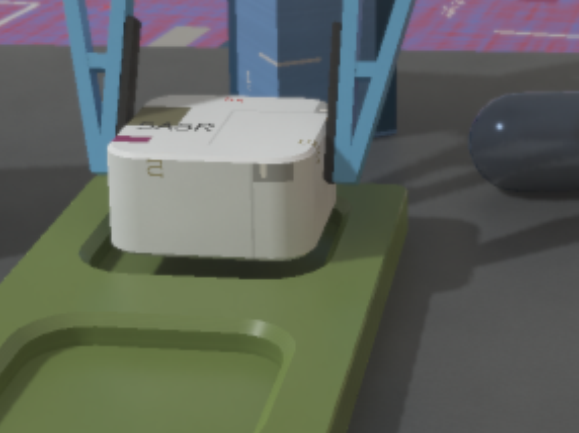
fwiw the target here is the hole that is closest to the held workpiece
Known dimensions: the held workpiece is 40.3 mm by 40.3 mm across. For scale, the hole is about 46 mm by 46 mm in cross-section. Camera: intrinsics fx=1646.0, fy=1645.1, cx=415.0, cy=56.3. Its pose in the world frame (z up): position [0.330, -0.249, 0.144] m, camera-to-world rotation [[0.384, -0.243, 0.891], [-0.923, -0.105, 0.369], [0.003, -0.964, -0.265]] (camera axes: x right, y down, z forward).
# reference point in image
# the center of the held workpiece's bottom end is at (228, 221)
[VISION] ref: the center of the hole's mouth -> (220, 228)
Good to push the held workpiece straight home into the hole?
Yes. It's lined up and straight, so guide it straight in.

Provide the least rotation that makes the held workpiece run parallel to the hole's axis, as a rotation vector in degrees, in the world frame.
[0, 0, 0]

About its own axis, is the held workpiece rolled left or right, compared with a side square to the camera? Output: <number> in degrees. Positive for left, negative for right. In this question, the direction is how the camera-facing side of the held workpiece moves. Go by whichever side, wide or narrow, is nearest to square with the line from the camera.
13

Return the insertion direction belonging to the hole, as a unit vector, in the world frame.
[0.00, 0.00, -1.00]

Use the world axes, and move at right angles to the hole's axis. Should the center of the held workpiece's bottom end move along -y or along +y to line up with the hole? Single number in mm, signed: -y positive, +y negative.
-1.6
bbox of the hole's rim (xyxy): [75, 185, 349, 277]
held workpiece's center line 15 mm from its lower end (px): (225, 151)
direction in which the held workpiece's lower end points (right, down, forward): [0.00, 0.96, 0.26]
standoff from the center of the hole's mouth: 1.5 mm
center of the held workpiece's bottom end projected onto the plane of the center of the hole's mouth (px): (228, 228)
